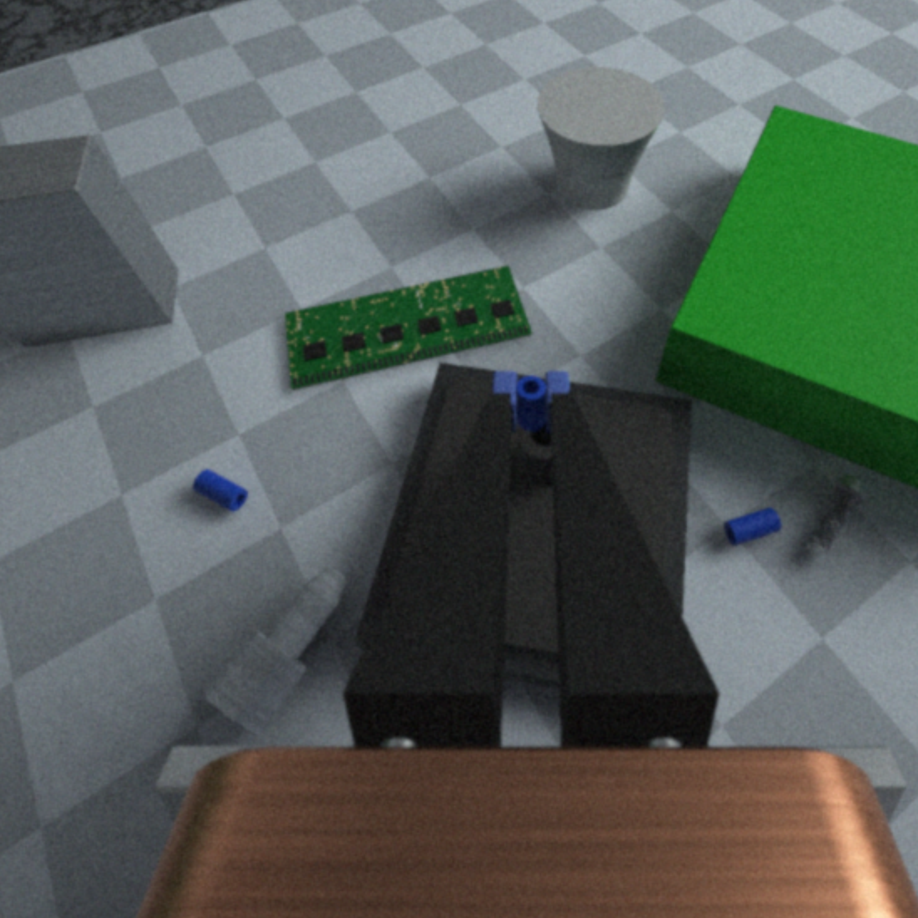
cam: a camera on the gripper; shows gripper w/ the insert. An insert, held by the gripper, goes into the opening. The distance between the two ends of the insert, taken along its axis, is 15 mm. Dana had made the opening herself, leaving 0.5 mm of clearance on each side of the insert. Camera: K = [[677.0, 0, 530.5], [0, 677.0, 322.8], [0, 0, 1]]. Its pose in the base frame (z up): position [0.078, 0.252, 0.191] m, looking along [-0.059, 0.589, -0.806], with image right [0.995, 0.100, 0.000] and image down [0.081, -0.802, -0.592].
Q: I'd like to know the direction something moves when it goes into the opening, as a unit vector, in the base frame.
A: [0.00, 0.00, -1.00]
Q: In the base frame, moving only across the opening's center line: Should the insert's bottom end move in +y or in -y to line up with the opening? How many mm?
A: +y, 0.3 mm
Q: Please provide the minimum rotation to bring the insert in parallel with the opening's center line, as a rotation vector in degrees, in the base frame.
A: [4, 1, 0]
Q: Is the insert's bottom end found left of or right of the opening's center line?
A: left
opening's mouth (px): [545, 432]
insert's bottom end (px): [531, 419]
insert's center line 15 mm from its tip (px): [530, 387]
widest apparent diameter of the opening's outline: 31 px
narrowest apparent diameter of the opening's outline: 27 px
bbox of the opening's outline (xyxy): [529, 418, 560, 446]
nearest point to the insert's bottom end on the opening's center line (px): [545, 419]
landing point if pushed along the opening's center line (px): [531, 431]
